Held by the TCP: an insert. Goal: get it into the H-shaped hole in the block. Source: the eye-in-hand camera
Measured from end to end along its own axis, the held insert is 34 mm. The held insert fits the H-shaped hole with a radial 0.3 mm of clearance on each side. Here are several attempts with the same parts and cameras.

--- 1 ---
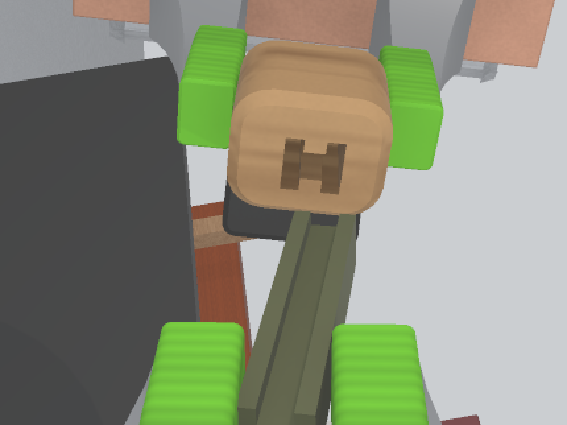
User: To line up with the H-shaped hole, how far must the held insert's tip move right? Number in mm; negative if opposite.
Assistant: -2

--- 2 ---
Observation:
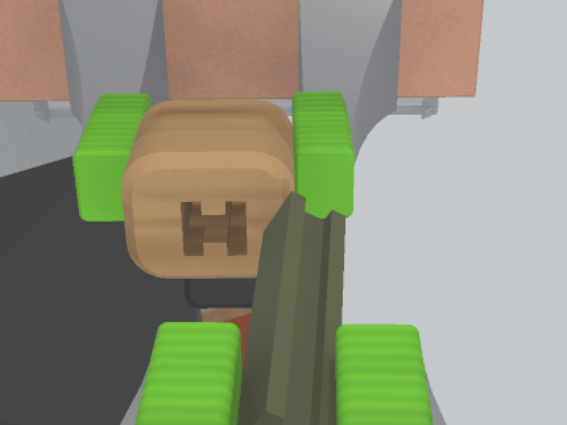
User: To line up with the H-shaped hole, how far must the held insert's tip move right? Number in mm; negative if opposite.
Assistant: -12

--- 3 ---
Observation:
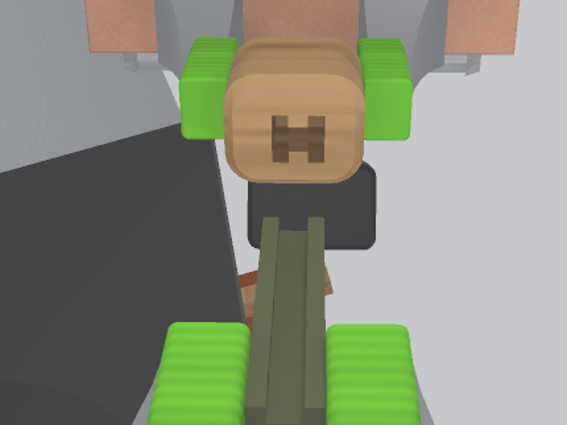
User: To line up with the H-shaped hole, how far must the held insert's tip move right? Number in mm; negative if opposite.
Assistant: 0

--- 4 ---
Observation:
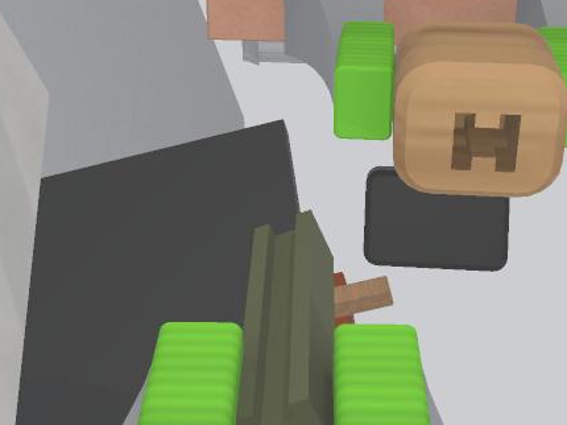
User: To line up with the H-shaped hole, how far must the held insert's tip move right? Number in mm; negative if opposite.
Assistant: 25

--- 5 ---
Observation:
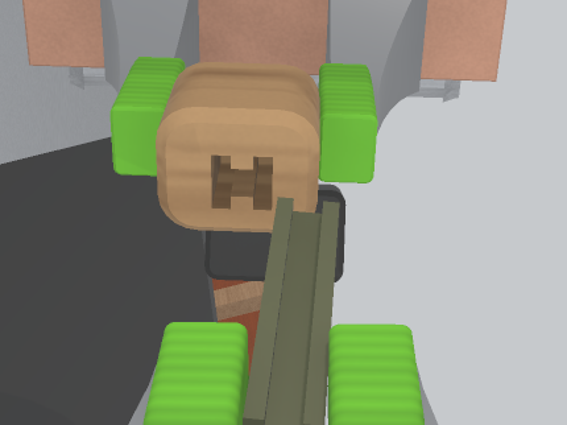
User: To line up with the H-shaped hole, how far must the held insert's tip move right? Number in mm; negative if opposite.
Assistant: -9

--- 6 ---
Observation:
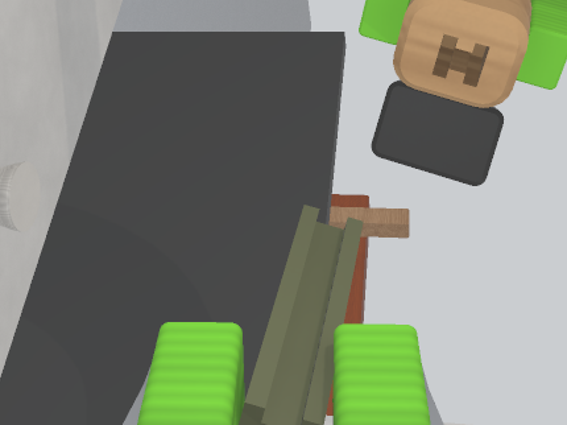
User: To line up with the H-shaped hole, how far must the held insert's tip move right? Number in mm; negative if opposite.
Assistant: 11
